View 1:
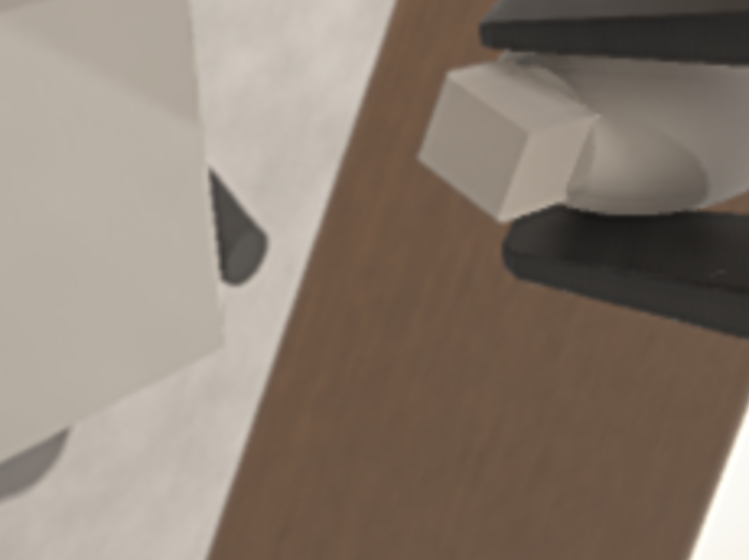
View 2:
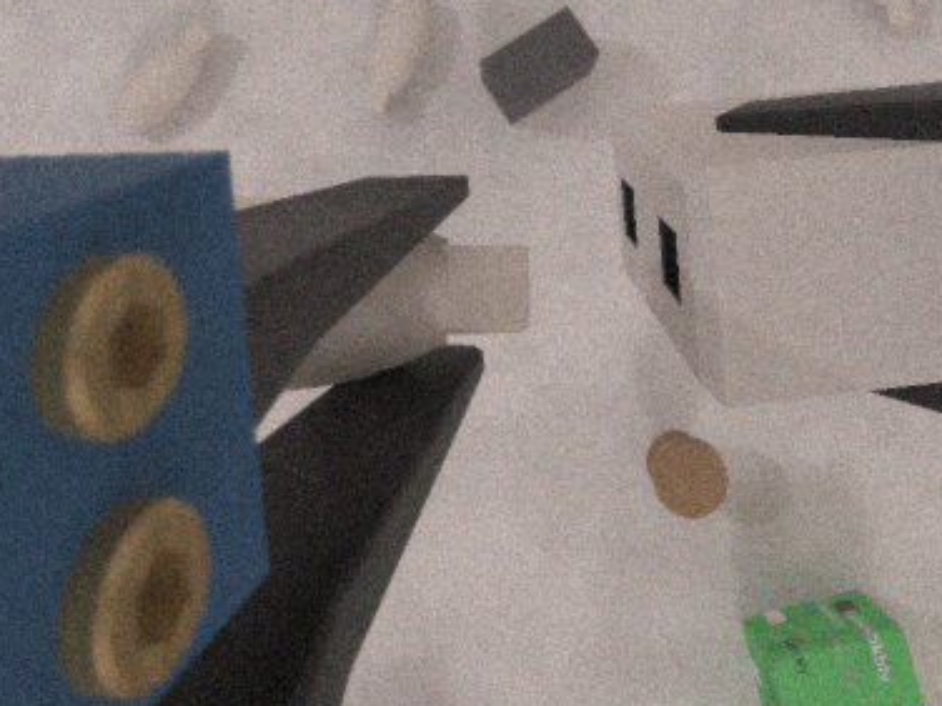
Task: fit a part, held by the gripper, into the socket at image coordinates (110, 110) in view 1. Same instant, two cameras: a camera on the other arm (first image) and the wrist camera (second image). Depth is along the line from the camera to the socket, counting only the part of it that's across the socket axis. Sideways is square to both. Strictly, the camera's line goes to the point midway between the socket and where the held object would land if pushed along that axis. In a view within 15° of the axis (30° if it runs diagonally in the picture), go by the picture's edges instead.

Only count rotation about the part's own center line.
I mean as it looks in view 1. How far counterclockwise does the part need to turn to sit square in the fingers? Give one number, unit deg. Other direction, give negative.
24
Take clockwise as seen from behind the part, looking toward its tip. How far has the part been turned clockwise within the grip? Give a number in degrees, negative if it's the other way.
-24
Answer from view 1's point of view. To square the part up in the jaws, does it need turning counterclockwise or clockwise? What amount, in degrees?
Counterclockwise, 24 deg
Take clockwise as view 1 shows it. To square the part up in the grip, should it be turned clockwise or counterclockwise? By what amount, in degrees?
Counterclockwise, 24 deg
